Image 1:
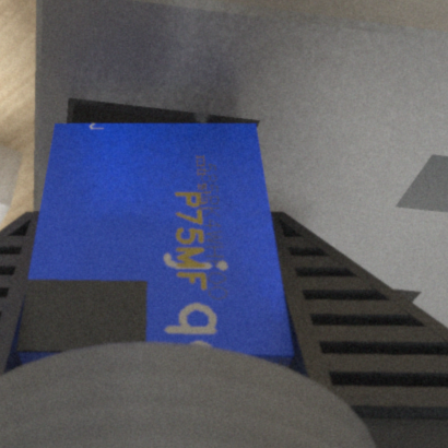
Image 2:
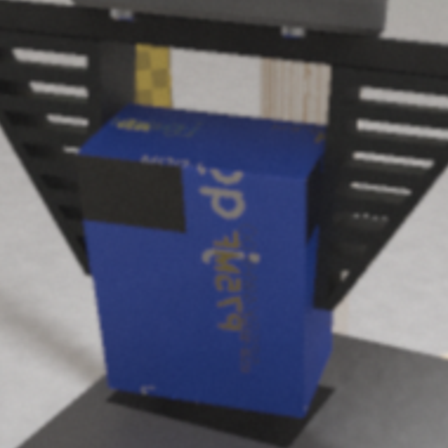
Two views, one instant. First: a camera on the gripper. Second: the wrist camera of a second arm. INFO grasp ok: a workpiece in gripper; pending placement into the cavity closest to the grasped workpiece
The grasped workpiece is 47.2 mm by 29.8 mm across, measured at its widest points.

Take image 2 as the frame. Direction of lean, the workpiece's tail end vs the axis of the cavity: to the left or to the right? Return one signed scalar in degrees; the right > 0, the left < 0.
-2
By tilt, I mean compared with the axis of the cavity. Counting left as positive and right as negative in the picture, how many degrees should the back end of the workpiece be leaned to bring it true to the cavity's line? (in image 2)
-2°
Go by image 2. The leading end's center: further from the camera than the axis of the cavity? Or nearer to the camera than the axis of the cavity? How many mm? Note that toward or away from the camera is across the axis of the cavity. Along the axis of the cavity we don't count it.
further, 1.8 mm
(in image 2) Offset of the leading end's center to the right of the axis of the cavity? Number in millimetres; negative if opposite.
+0.4
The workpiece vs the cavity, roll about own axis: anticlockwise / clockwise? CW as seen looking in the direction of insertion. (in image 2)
anticlockwise
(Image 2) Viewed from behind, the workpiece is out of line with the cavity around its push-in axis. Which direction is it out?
Counterclockwise
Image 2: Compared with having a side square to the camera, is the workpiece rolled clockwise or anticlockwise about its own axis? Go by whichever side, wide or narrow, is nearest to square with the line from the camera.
clockwise
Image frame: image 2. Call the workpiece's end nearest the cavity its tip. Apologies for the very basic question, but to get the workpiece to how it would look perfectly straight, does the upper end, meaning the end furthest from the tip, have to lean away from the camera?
Yes
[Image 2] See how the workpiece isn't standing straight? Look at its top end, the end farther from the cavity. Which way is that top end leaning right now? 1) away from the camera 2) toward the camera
2
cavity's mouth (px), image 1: (155, 152)
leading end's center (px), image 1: (154, 164)
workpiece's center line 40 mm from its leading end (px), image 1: (153, 310)
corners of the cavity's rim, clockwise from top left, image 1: (68, 97), (260, 120), (229, 199), (62, 181)
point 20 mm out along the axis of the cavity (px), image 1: (155, 211)
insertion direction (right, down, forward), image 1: [0.03, -0.70, 0.72]
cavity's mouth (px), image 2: (222, 394)
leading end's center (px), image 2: (223, 369)
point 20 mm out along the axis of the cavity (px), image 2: (221, 319)
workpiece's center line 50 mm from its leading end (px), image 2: (212, 164)
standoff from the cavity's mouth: 6.0 mm
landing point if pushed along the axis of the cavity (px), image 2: (224, 391)
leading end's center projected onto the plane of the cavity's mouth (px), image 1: (154, 147)
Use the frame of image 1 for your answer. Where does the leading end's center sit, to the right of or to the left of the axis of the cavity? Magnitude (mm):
left, 0.2 mm
